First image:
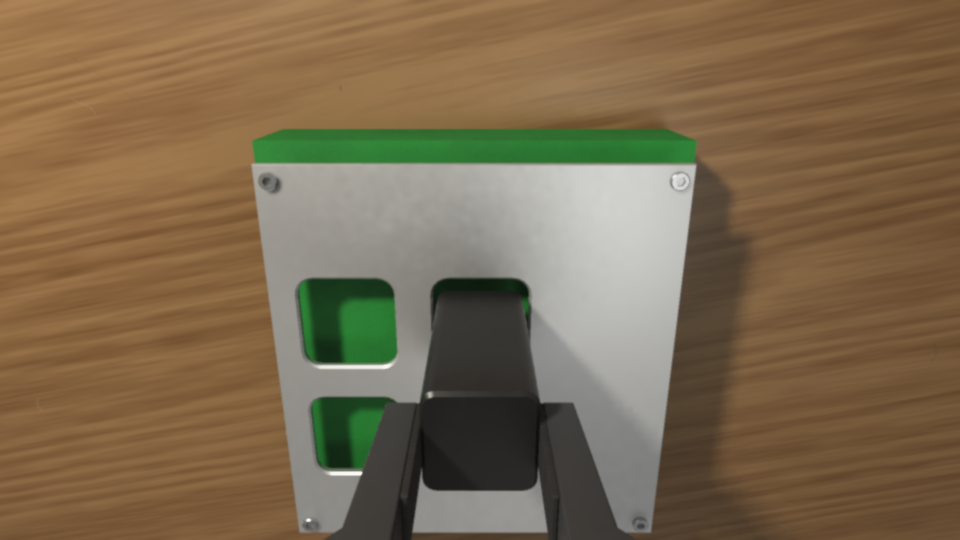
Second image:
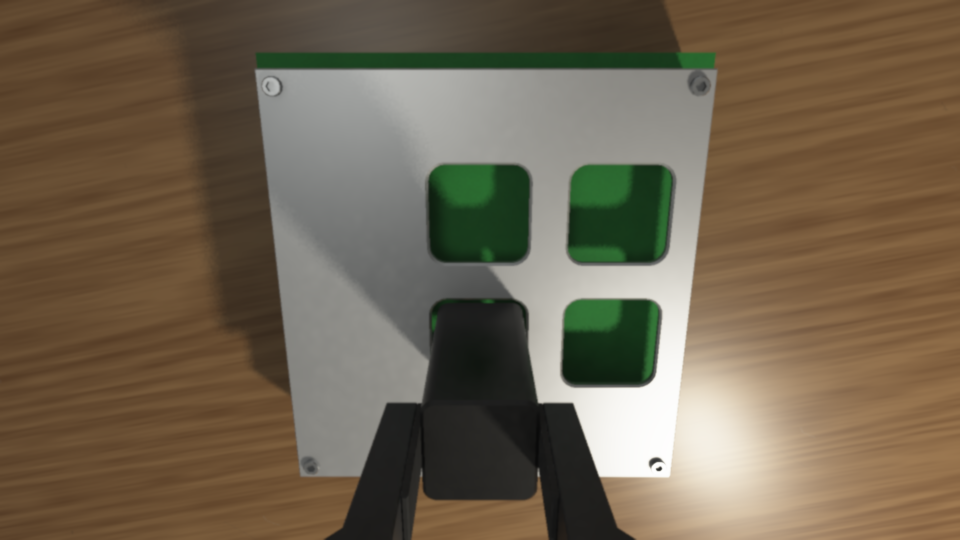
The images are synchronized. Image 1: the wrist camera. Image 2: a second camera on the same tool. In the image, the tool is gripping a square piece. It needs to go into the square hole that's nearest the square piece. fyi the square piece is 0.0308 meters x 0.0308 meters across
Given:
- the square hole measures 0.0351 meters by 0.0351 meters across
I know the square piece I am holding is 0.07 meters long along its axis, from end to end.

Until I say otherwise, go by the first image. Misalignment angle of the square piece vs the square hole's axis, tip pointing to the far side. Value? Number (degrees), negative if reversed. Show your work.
Tip at (479, 328)
50 mm back along its center line: (479, 403)
If it were straight, that would be at (479, 403)
The difference has a component of 0.0 px to the far side
At about 2.98 px/mm, that's 0.0 / 2.98 = 0.0 mm
Its back end leans asin(0.0 / 50) = 0° that way
=> 0
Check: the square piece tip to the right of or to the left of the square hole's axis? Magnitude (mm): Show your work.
Tip at (479, 328), square hole at (480, 324)
Gap along the axis ≈ 0.1 mm
Pushed straight in, it lands at (479, 328)
Its miss has a component of 1.0 px left
Scale that way ≈ 2.71 px/mm
Offset = 1.0 / 2.71 = 0.4 mm
=> left, 0.4 mm
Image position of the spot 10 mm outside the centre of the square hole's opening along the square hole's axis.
(481, 336)
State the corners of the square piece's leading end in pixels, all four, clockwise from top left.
(440, 292), (519, 292), (518, 363), (441, 363)
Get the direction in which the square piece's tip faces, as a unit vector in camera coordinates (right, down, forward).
[0.00, -0.34, 0.94]
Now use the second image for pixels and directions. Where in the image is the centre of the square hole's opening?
(479, 344)
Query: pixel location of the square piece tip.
(479, 340)
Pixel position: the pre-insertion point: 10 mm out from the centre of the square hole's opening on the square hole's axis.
(478, 356)
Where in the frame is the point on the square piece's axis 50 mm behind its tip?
(479, 413)
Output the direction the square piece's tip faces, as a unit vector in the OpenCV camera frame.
[0.00, -0.31, 0.95]
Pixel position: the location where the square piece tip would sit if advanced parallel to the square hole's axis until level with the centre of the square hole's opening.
(479, 340)
